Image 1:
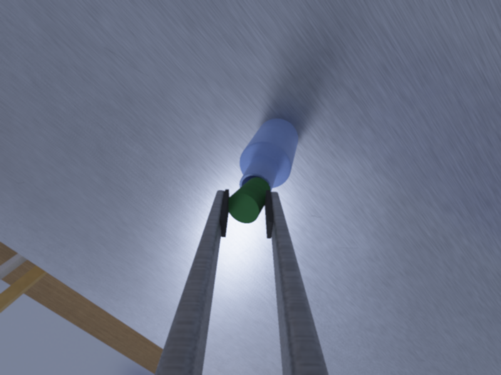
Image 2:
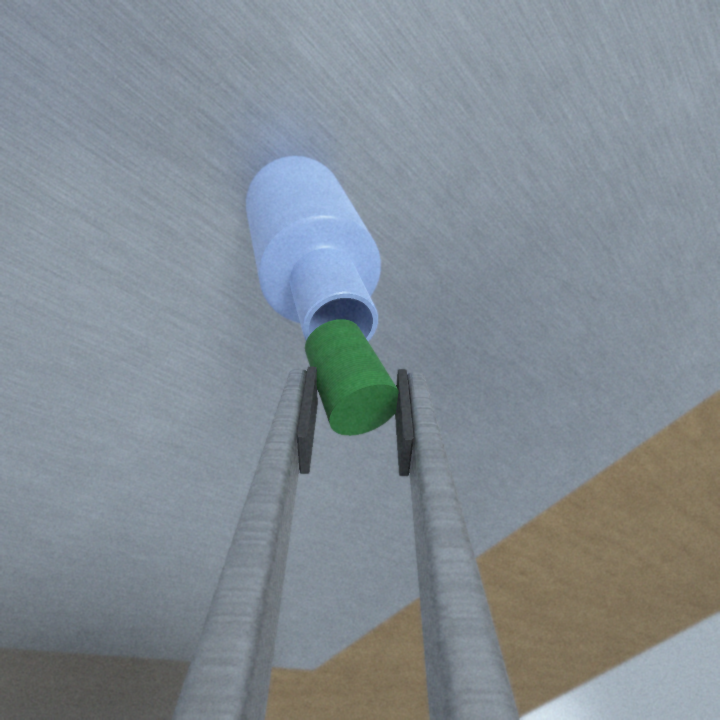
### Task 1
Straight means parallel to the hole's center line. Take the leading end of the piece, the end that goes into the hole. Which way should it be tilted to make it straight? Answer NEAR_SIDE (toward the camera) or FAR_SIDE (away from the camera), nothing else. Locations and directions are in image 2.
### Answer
FAR_SIDE

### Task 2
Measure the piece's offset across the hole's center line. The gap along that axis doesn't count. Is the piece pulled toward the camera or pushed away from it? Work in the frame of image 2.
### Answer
pushed

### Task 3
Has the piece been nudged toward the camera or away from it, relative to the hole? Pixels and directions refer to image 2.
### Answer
Away from it

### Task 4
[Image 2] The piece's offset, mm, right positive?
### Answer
-3.8 mm

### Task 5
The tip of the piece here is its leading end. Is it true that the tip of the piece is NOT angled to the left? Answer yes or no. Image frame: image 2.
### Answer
no
